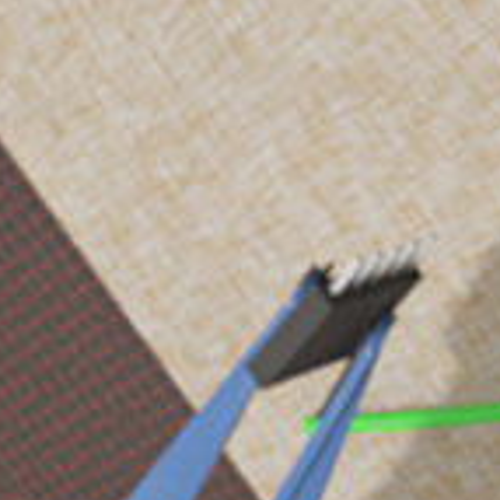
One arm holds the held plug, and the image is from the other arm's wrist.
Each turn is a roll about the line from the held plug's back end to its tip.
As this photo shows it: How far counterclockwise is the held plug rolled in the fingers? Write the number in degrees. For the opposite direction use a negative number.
-24.4
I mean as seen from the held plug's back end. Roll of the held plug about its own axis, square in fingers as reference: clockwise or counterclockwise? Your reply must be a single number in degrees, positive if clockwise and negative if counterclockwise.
-24.4
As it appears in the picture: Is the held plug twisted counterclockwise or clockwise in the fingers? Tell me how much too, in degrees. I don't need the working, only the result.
Clockwise, 24.4°
